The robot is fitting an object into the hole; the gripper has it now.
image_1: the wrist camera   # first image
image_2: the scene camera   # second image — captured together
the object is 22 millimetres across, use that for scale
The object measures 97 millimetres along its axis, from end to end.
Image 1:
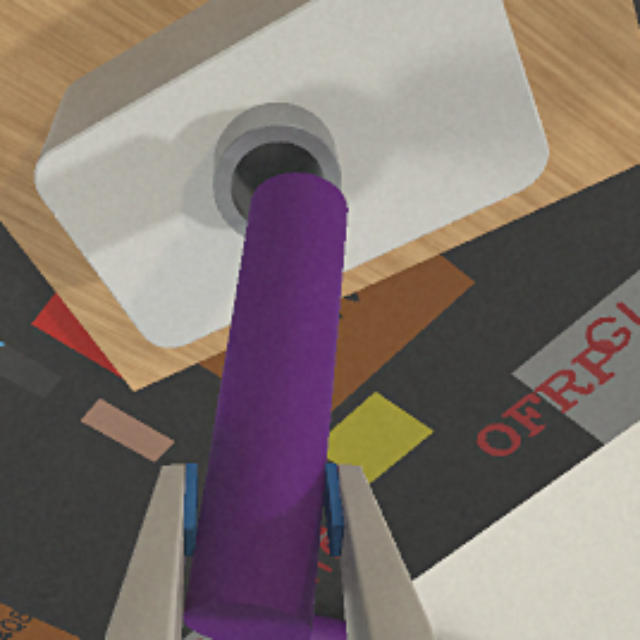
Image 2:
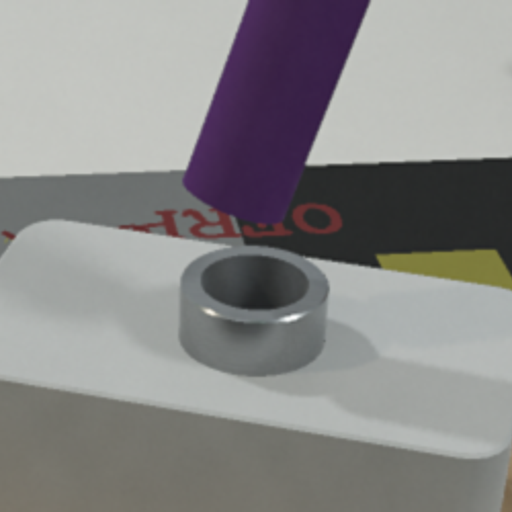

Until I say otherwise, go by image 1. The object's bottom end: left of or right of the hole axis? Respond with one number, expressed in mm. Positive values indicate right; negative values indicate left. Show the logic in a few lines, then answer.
Leading end at (298, 210), hole at (277, 187)
Gap along the axis ≈ 19.1 mm
Pushed straight in, it lands at (294, 173)
Its miss has a component of 18.1 px right
Scale that way ≈ 4.16 px/mm
Offset = 18.1 / 4.16 = 4.4 mm
Answer: 4.4
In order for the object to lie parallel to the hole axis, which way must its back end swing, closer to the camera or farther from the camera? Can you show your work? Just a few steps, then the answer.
If it were straight, the object would be seen about 27° from end-on
It's seen about 45° from end-on
Its back end leans 45 - 27 = 18° farther from the camera, so its leading end points closer to the camera
Answer: closer
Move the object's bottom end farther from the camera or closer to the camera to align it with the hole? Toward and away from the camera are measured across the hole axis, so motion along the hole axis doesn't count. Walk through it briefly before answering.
Image 1: leading end at (298, 210), hole at (277, 187)
Image 2: leading end at (233, 198), hole at (254, 281)
Let g be the gap along the axis, d the offset away from image 1's camera, and s the offset to the right in image 1
s ≈ 4.4 mm
In image 1 it looks 5.5 mm out along the axis: 0.43 g + 0.9 d - 0.02 s = 5.5
In image 2 it looks 16.5 mm out along the axis: 0.86 g + 0.43 d + 0.26 s = 16.5
Solving: g = 19.4 mm, d = -3.1 mm
Answer: farther
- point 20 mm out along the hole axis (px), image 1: (281, 226)
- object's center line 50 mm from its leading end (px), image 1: (275, 395)
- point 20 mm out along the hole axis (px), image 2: (259, 195)
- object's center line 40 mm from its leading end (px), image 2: (305, 10)
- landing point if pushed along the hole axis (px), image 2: (229, 280)
